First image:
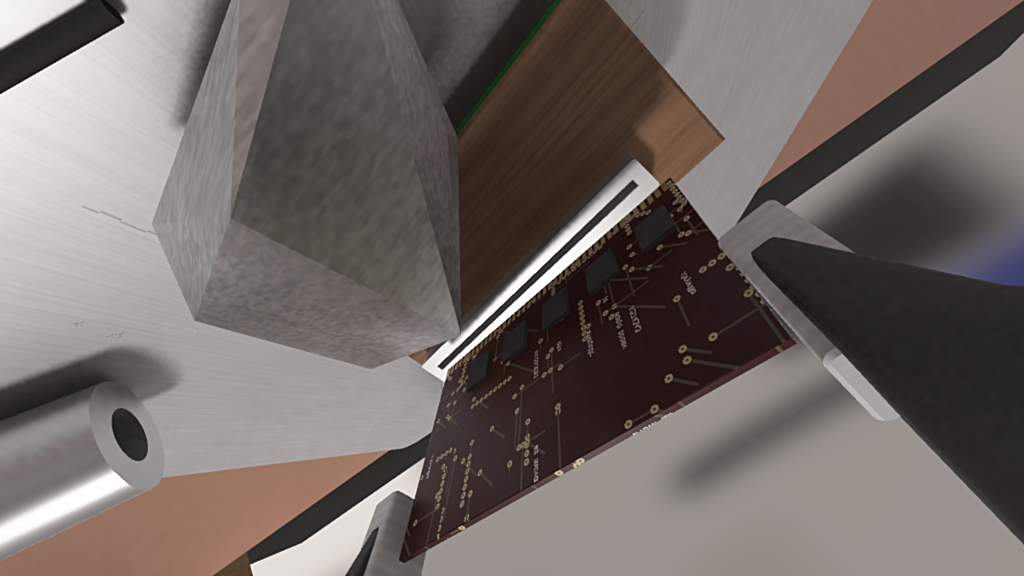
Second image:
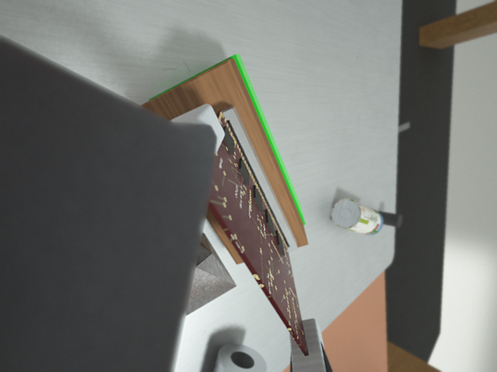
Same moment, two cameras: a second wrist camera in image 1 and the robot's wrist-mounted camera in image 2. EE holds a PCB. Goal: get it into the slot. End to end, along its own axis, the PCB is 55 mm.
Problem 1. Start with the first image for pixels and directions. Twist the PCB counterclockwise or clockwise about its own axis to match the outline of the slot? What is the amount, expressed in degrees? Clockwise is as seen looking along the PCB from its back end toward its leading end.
Counterclockwise, 1°

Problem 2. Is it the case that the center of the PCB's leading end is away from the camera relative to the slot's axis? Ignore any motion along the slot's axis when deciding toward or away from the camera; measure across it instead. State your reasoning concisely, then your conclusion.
The first image: leading end at (542, 290), slot at (523, 288)
The second image: leading end at (258, 190), slot at (262, 193)
Let g be the gap along the axis, d the offset away from the first image's camera, and s the offset to the right in the first image
s ≈ 5.2 mm
In the first image it looks 0.3 mm out along the axis: 0.51 g + 0.86 d - 0.04 s = 0.3
In the second image it looks -1.7 mm across the axis (right is positive): 0.9 d + 0.45 s = -1.7
Solving: g = 8.6 mm, d = -4.5 mm
Final answer: No

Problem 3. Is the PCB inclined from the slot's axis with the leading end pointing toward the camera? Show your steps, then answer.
Leading end at (542, 290)
50 mm back along its center line: (543, 456)
If it were straight, that would be at (545, 445)
The difference has a component of 11.6 px away from the camera
At about 4.0 px/mm, that's 11.6 / 4.0 = 2.9 mm
Its back end leans asin(2.9 / 50) = 3° that way, so its leading end points toward the camera
Final answer: Yes

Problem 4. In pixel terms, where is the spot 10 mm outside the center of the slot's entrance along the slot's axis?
(522, 307)

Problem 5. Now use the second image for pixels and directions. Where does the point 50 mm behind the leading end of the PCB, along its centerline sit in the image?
(265, 279)

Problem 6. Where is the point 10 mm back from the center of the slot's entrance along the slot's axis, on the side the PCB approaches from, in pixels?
(262, 203)

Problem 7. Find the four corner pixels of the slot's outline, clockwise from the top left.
(226, 124), (230, 122), (289, 245), (285, 246)

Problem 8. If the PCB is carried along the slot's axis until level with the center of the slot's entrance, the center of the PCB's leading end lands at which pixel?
(258, 182)

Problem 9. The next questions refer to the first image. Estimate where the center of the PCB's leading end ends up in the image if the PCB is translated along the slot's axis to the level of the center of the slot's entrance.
(542, 275)
